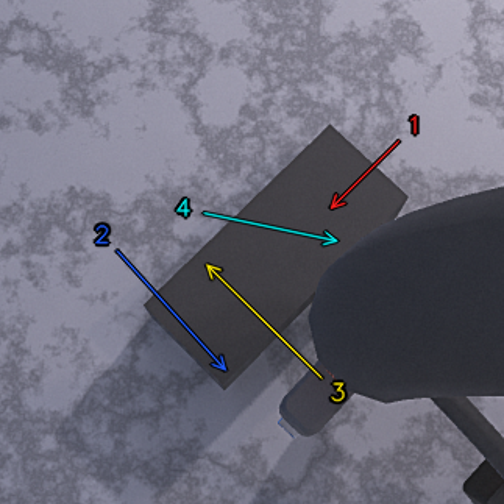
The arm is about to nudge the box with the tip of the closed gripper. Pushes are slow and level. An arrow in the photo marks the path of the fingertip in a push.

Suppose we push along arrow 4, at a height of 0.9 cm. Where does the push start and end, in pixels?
From [204, 213] to [336, 240]

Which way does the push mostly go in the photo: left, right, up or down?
right

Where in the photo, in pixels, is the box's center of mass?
[276, 258]

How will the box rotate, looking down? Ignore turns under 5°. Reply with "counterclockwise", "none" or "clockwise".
clockwise
